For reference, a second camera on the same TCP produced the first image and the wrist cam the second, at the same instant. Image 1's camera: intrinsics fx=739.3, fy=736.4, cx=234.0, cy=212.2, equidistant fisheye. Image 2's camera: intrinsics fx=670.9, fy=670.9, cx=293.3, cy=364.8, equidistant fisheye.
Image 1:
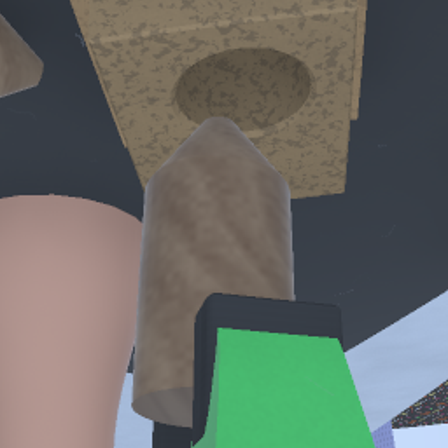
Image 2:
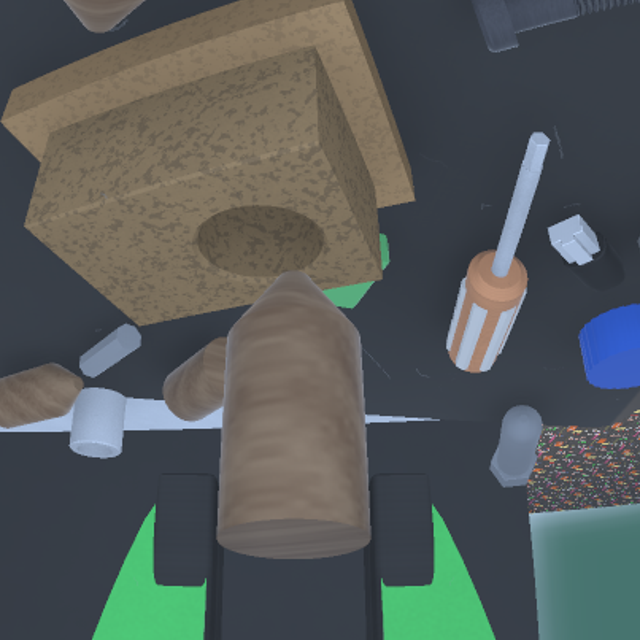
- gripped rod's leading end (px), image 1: [218, 126]
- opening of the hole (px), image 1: [244, 96]
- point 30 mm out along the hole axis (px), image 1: [259, 223]
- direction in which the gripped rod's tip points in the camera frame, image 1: [0.00, -0.86, 0.50]
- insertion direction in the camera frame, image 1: [-0.09, -0.87, 0.48]
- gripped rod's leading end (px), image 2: [293, 280]
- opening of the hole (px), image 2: [260, 247]
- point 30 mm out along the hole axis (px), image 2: [257, 370]
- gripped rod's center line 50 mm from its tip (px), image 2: [293, 522]
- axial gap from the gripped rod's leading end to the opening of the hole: 14 mm
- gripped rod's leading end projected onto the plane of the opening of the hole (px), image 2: [293, 224]
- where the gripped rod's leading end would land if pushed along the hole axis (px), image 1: [212, 69]

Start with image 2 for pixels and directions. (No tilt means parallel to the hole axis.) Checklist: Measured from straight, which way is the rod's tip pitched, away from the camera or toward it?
The tip is pitched 5° away from the camera.

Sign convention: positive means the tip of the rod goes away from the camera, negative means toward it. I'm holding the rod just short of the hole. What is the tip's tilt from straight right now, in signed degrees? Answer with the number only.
5

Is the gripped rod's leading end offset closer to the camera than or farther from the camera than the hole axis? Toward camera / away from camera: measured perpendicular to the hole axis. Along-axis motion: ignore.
closer

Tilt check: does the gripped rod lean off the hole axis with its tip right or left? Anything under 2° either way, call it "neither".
neither

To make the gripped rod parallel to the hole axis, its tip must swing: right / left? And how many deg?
0°
